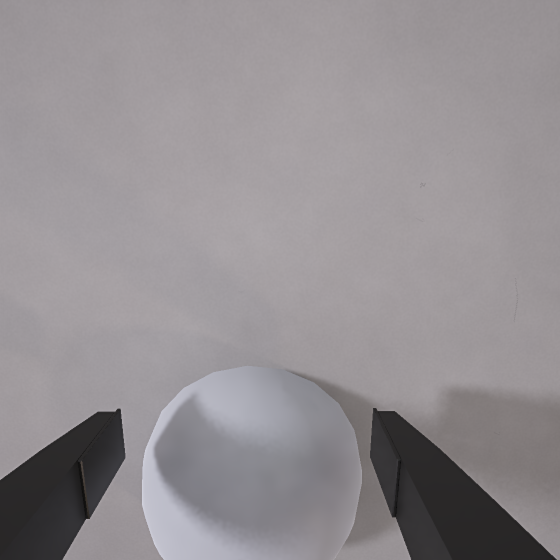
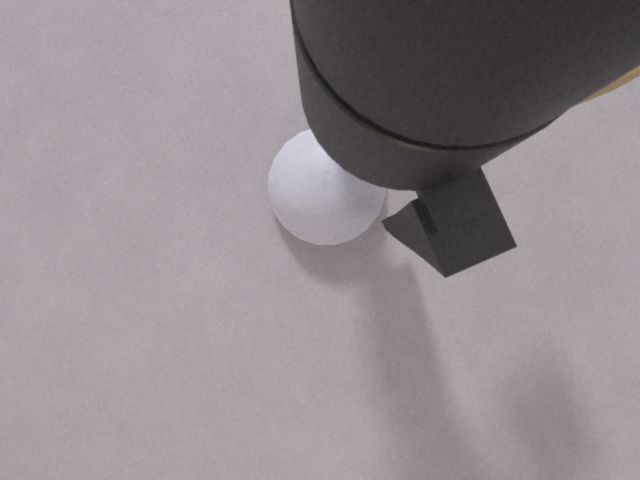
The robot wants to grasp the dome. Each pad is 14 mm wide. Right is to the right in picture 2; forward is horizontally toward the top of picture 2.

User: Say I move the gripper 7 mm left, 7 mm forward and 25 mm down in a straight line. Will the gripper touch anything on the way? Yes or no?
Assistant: Yes
